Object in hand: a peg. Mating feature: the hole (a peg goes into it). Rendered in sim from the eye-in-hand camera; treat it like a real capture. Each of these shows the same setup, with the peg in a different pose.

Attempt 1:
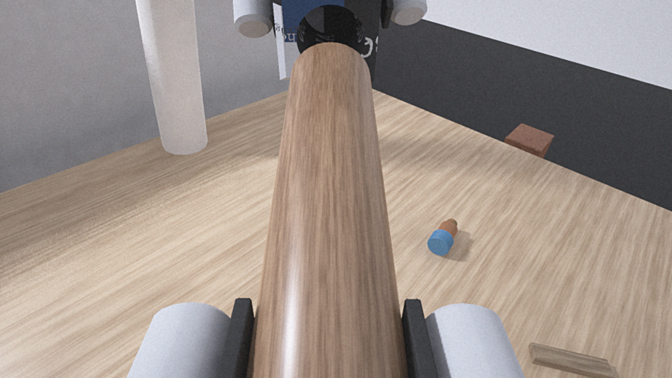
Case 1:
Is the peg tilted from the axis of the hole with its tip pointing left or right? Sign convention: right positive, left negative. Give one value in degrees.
0
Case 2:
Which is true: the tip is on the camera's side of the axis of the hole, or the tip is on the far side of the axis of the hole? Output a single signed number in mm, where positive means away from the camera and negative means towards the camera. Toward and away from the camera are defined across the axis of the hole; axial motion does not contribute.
0

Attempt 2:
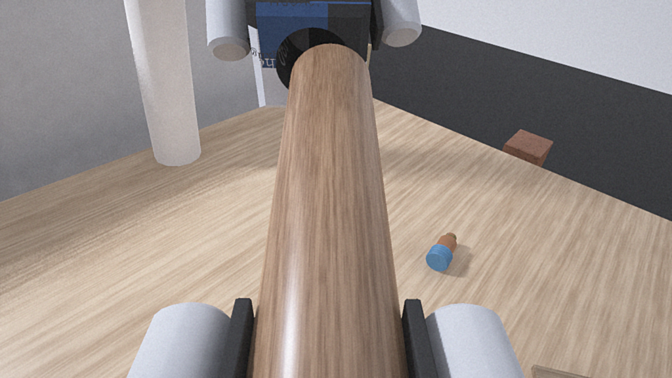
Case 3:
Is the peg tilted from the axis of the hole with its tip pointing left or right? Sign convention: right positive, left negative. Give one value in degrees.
0
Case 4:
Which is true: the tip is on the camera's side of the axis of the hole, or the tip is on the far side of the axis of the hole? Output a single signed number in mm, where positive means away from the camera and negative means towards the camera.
1
